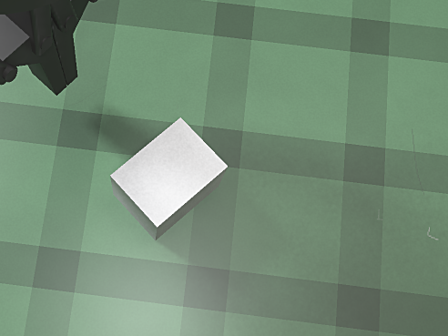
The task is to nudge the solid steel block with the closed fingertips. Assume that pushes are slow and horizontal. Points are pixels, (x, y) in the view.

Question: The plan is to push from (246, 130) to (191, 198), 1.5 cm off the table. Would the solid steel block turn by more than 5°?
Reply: Yes
